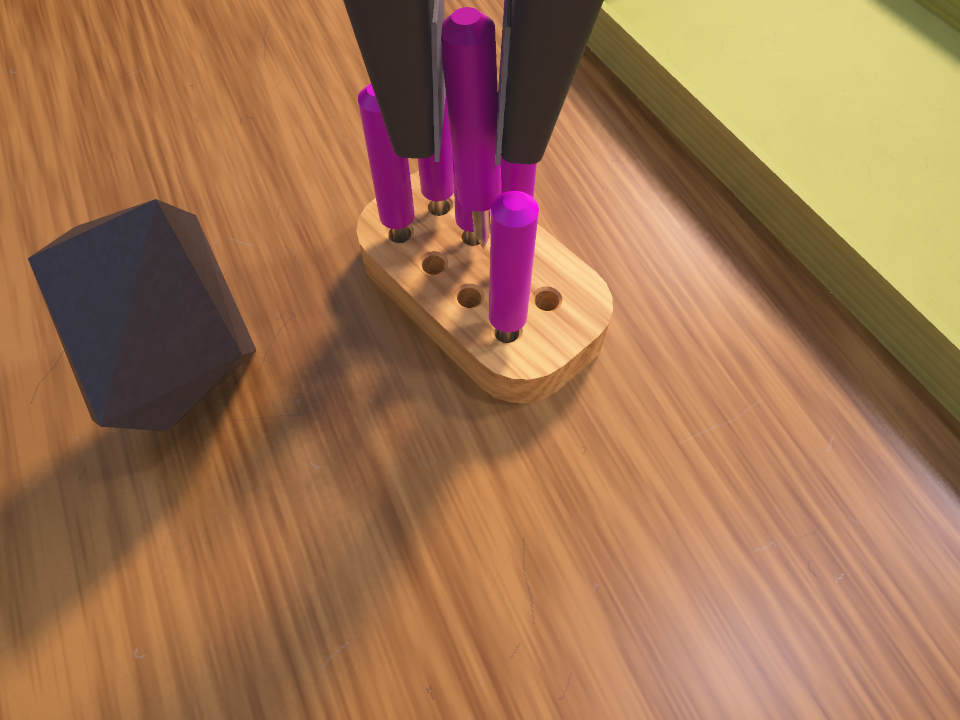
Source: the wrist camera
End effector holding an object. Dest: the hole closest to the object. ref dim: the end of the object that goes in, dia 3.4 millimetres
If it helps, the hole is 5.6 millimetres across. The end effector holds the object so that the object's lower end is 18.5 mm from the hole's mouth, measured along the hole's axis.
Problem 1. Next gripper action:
Tilt the object's top 3° right and 2° to the near side, pivoting on its tip. Move the object 3.2 mm left and 0.8 mm to the far side. Then guide it straight in.
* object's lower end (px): (483, 247)
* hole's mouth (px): (469, 295)
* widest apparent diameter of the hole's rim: 24 px
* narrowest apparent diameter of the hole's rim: 20 px
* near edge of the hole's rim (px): (469, 306)
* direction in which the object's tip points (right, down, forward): [0.05, 0.52, 0.85]
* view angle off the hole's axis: 34°
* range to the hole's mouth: 16.3 cm
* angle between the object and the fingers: 5°
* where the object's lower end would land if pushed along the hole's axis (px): (483, 298)
